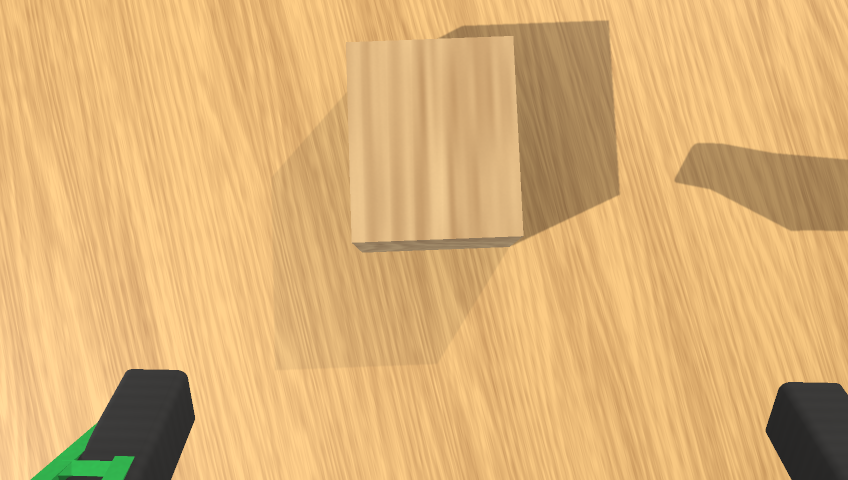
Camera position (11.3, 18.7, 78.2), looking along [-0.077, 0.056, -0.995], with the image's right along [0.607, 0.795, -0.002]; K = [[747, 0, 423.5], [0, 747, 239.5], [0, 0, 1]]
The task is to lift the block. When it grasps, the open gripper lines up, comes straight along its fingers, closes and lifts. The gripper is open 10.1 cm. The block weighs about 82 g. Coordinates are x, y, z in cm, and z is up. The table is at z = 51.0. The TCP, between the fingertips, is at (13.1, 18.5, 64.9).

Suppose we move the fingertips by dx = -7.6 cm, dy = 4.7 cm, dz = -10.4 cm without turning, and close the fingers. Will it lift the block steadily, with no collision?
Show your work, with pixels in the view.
Open fingertips: (273, 80) and (584, 86)
Their height above the table: 3.5 cm
Way in: clear.
The fingers overlap it by 0.8 cm from their tips.
Width at the pads: 5.3 cm
Once gripped, the pads press on it head-on.
Weight: about 82 g
Center of mass: (432, 151)
The pads can hold that.
Answer: Yes

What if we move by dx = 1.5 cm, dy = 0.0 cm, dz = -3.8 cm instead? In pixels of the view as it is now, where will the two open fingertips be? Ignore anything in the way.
(283, 429) and (733, 438)

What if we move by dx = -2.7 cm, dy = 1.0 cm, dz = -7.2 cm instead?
(245, 263) and (614, 270)
